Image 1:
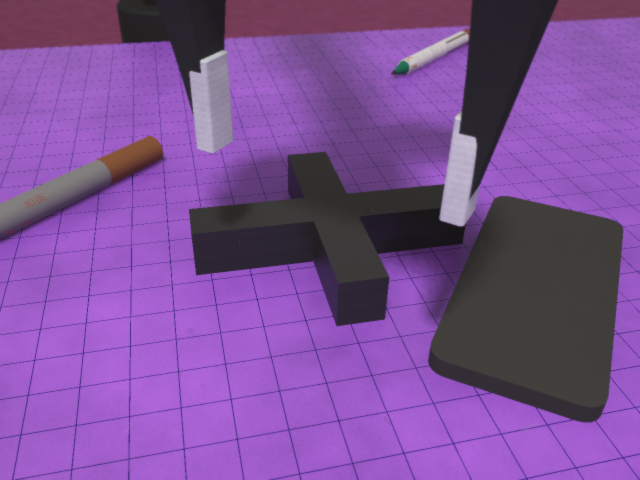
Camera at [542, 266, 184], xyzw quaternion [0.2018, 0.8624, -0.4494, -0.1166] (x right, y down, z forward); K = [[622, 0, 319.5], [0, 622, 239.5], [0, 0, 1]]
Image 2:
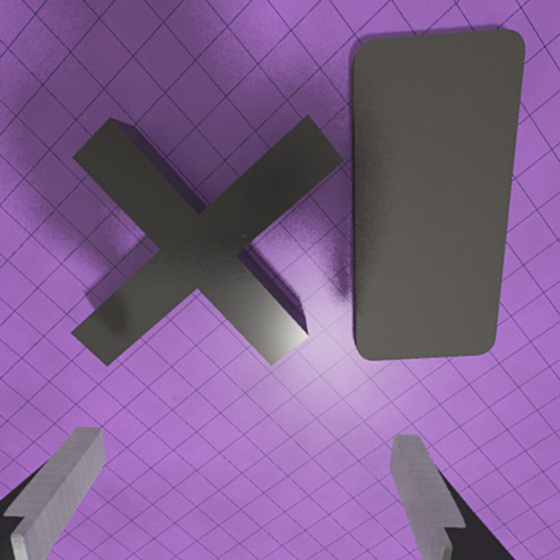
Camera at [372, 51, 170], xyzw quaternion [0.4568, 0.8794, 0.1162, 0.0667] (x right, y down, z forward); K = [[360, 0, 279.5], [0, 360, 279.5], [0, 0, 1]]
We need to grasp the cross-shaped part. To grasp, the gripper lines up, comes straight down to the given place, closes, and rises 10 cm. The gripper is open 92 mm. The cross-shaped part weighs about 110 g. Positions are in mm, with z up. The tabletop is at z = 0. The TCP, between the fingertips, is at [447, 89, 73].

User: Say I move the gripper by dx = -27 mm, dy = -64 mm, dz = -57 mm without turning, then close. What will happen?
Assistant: It's held firmly, and lifts cleanly.

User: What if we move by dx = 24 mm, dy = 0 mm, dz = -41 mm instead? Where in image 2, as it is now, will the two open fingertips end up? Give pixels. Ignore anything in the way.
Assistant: [124, 416] and [330, 421]

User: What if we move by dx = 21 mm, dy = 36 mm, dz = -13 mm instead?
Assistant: [178, 503] and [418, 509]

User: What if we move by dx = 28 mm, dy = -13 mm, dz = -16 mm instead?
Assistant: [59, 449] and [302, 454]

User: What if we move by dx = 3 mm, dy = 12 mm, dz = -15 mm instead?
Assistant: [148, 437] and [399, 443]

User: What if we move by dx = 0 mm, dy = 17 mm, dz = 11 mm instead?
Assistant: [139, 499] and [446, 507]

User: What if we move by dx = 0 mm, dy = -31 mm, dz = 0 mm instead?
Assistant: [16, 396] and [313, 403]

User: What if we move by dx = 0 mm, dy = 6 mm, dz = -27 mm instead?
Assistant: [152, 404] and [383, 409]
